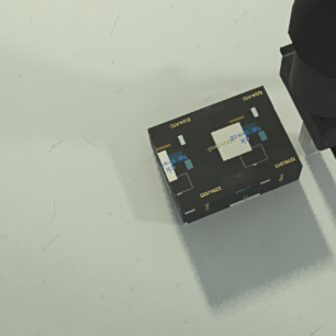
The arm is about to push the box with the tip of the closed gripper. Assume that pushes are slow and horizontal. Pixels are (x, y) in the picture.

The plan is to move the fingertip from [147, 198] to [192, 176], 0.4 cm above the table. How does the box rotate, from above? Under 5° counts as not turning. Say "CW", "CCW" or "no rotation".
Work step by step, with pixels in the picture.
In the picture, it goes mostly right.
The center of mass is at [224, 154]. Projected to the push's height, it's at [224, 159].
The push's line passes through the center of mass.
Pushing right, through the center of mass, slides it with almost no turn.
Answer: no rotation
